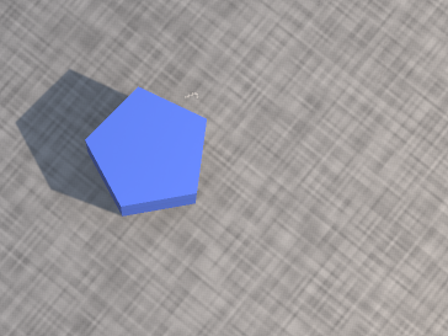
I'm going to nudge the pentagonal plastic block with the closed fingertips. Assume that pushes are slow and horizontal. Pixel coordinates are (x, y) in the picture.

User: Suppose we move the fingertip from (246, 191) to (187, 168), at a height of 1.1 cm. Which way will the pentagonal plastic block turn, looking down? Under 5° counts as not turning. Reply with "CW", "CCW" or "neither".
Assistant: neither
